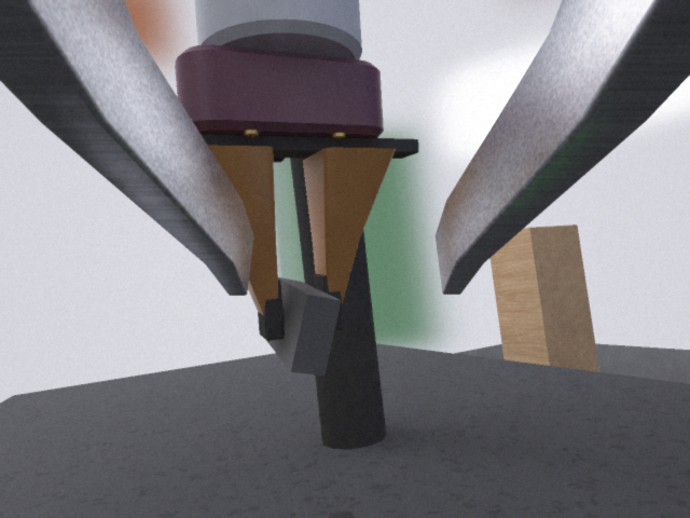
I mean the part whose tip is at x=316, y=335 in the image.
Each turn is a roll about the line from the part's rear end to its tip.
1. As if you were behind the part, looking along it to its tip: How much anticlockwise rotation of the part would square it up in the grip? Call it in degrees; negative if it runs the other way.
-16

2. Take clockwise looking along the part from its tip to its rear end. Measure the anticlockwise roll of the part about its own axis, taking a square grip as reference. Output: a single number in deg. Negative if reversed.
-16
